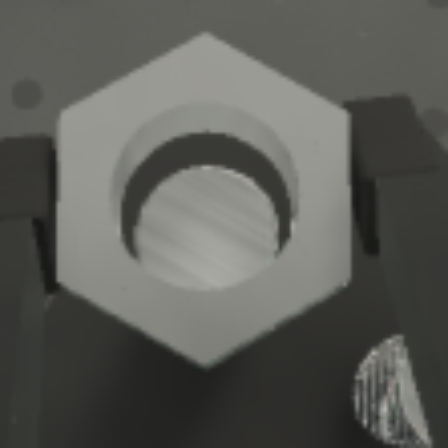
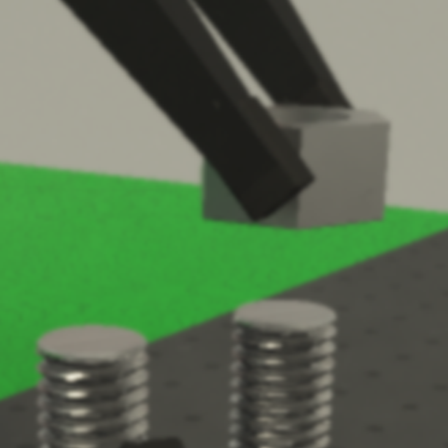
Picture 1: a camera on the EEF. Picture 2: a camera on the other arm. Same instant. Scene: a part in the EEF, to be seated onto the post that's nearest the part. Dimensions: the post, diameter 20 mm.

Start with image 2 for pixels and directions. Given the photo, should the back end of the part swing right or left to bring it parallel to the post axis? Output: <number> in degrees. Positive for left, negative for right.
0
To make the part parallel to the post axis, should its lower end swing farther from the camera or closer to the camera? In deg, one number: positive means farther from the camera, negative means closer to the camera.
0
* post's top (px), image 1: (206, 235)
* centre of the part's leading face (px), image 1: (206, 215)
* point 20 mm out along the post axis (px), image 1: (204, 215)
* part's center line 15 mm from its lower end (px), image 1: (205, 197)
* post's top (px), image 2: (284, 311)
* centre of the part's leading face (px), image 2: (288, 210)
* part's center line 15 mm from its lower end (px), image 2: (292, 127)
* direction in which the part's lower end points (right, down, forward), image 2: [0.00, 0.93, 0.36]
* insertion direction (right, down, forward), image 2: [0.00, 0.94, 0.35]
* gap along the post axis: 19 mm
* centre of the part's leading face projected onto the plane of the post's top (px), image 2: (284, 312)
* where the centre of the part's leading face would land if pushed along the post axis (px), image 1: (208, 234)
